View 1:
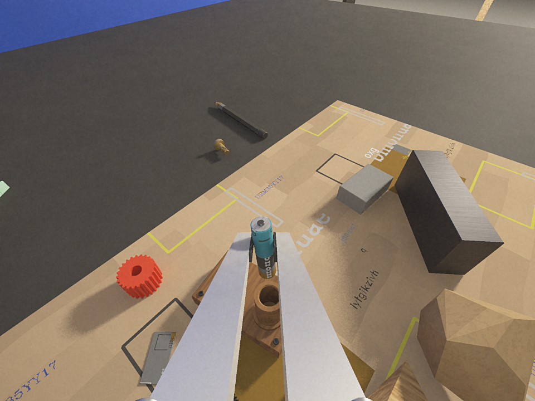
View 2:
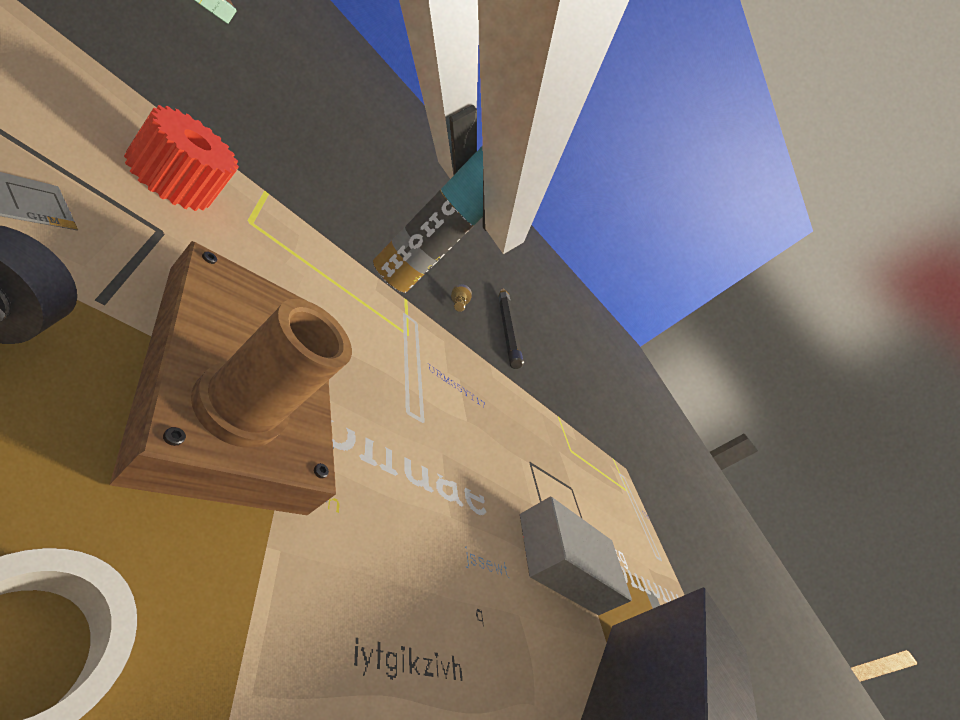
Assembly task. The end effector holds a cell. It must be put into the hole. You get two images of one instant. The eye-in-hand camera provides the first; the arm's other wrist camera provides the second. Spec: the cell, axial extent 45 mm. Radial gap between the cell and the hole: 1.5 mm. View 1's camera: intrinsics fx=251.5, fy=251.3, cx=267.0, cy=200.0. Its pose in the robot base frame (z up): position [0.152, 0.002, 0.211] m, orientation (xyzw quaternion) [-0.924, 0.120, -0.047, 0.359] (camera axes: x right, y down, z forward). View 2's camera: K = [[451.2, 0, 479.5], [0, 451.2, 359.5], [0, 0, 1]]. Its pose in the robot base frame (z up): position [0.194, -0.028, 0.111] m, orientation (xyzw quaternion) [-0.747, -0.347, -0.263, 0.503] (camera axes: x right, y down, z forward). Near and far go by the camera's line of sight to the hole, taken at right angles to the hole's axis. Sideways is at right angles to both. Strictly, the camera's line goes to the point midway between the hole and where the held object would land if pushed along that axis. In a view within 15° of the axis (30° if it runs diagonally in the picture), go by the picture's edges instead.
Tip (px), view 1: [267, 271]
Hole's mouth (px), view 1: [269, 295]
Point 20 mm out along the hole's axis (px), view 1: [269, 282]
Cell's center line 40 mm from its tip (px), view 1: [261, 229]
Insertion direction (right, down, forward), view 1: [0.00, 0.68, 0.74]
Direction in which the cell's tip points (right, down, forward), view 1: [0.07, 0.72, 0.69]
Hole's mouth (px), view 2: [317, 332]
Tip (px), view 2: [389, 276]
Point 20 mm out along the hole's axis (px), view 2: [372, 279]
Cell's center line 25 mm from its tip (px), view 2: [466, 198]
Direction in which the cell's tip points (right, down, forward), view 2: [-0.73, 0.63, 0.28]
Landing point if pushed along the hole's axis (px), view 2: [334, 328]
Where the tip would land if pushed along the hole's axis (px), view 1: [267, 285]

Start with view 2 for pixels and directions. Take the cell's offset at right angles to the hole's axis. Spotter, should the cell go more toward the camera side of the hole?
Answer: Yes

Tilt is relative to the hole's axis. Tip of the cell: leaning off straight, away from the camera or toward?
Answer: Toward

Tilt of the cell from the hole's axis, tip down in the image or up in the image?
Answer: Down
